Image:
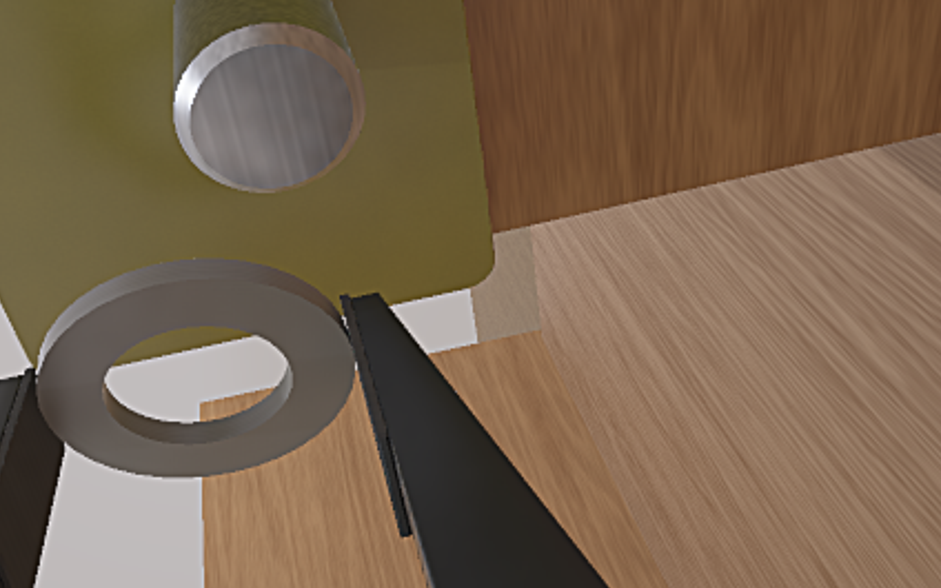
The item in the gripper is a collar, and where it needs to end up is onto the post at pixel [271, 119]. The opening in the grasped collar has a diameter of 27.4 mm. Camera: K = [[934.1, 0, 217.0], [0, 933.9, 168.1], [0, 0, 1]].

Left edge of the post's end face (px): [189, 126]
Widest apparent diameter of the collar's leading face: 312 px
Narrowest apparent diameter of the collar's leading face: 197 px
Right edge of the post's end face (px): [352, 112]
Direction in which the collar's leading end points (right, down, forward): [-0.09, -0.64, 0.76]
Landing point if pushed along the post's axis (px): [195, 344]
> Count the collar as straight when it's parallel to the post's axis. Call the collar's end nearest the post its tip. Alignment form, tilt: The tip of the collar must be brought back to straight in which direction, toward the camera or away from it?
The tip must be brought back 9° away from the camera.
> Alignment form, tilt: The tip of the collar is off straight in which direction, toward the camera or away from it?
The tip is off straight by 9° toward the camera.
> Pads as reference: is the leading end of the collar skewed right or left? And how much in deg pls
0°
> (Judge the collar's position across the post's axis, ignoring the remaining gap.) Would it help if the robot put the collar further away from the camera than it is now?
No
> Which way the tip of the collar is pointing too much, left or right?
It points too much to the left.
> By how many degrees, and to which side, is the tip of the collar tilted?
2° to the left
